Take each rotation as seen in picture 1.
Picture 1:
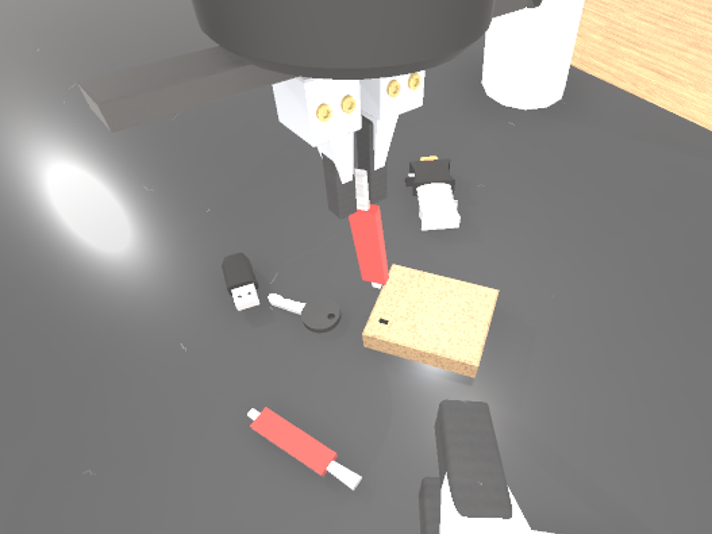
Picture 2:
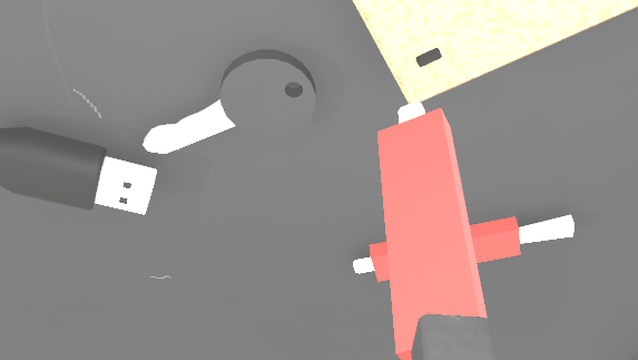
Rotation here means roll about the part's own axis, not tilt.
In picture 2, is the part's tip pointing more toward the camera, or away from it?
Away
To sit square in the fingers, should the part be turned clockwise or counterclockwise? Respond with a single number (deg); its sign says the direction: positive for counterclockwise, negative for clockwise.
-31
